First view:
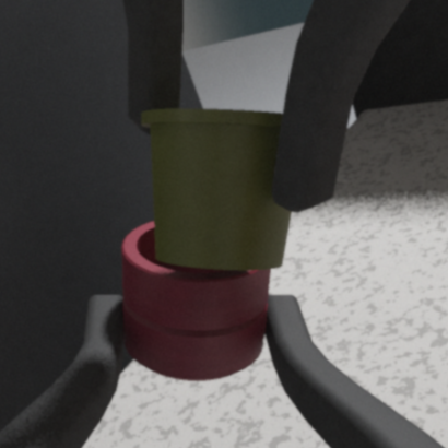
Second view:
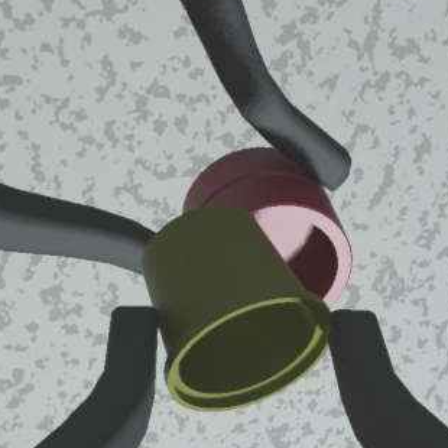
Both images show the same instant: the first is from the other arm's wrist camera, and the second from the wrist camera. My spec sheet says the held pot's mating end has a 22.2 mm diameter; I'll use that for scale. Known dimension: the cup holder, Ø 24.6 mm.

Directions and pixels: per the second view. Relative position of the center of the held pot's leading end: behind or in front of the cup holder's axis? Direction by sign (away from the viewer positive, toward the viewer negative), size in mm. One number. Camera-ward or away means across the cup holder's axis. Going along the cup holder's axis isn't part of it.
-14

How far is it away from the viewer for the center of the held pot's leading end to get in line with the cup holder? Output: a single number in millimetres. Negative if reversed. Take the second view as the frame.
14

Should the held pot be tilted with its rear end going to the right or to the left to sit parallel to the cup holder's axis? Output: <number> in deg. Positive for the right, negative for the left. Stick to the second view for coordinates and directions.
-8.2

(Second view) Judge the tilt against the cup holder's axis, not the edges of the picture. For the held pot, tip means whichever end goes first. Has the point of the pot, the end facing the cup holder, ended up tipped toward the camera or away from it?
Toward the camera

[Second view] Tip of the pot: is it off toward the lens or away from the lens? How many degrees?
Toward the lens, 17.7°
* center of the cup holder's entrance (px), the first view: [197, 244]
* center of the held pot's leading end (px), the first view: [218, 260]
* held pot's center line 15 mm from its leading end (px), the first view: [224, 174]
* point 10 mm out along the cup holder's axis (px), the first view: [198, 198]
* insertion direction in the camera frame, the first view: [-0.01, 0.87, 0.49]
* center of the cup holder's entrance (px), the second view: [275, 273]
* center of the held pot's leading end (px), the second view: [200, 250]
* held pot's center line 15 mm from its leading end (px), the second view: [231, 314]
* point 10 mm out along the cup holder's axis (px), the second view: [286, 304]
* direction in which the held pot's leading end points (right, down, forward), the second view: [-0.34, -0.75, 0.56]
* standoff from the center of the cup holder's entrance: 5 mm
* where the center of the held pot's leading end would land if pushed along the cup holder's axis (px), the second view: [196, 234]
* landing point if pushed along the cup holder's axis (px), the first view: [217, 287]
